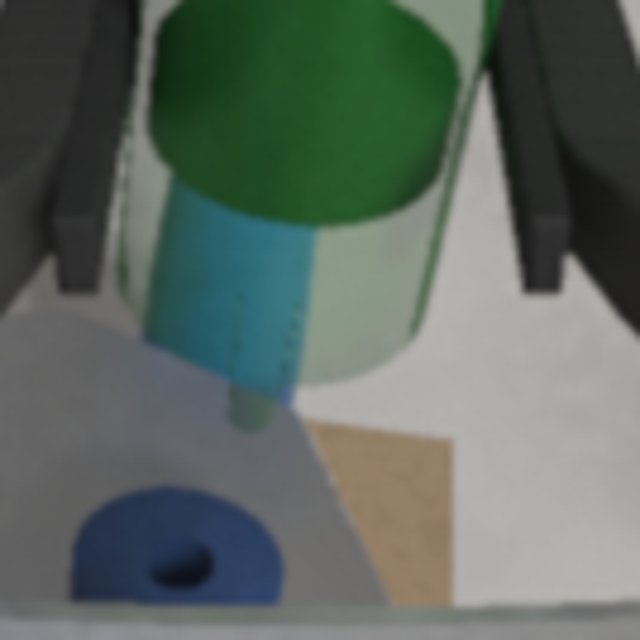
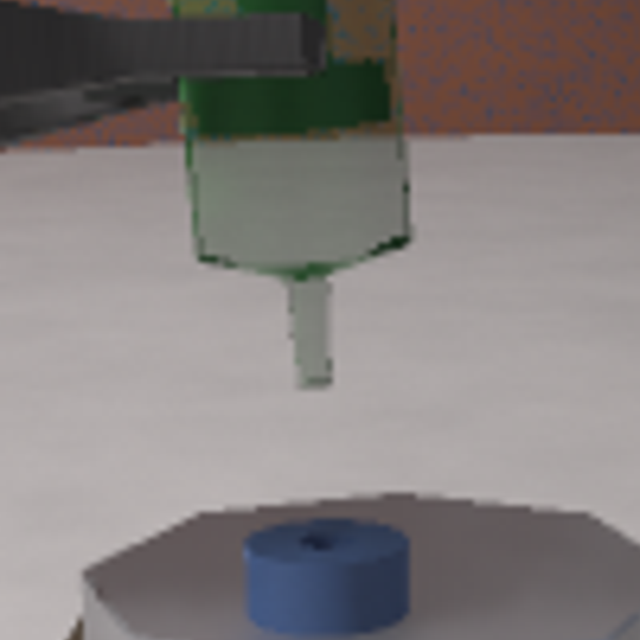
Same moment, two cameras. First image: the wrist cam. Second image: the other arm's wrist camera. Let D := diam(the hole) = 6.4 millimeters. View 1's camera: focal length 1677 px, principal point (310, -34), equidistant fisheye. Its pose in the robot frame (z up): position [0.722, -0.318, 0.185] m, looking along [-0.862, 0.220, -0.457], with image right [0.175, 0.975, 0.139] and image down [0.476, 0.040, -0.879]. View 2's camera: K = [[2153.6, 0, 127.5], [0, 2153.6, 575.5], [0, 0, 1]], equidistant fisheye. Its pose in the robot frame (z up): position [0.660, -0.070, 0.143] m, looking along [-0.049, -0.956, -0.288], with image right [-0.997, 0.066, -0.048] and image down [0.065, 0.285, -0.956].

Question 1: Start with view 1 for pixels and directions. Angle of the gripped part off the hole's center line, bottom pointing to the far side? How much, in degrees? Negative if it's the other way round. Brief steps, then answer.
If it were straight, the gripped part would be seen about 47° from end-on
It's seen about 44° from end-on
Its top leans 47 - 44 = 3° to the near side, so its bottom points to the far side
=> 3

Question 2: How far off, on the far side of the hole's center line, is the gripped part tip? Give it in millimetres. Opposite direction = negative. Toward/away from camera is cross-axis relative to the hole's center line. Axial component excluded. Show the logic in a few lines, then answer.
View 1: bottom at (250, 416), hole at (178, 562)
View 2: bottom at (315, 384), hole at (326, 541)
Let g be the gap along the axis, d the offset away from view 1's camera, and s the offset to the right in view 1
s ≈ 4.0 mm
In view 1 it looks 12.1 mm out along the axis: 0.67 g + 0.74 d - 0.02 s = 12.1
In view 2 it looks 16.7 mm out along the axis: 0.96 g - 0.02 d - 0.27 s = 16.7
Solving: g = 18.5 mm, d = -0.3 mm
=> -0.3

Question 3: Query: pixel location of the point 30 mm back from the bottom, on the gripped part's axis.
(301, 102)

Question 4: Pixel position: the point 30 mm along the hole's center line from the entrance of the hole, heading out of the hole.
(215, 290)

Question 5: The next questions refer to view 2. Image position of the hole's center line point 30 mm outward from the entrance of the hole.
(319, 272)

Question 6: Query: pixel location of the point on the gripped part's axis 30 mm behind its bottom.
(291, 104)

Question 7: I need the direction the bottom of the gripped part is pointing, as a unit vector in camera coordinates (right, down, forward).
[0.10, 0.96, 0.28]

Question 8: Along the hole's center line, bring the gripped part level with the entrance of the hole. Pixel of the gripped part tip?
(319, 551)

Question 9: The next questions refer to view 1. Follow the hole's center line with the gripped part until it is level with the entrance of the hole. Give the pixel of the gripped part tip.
(225, 572)
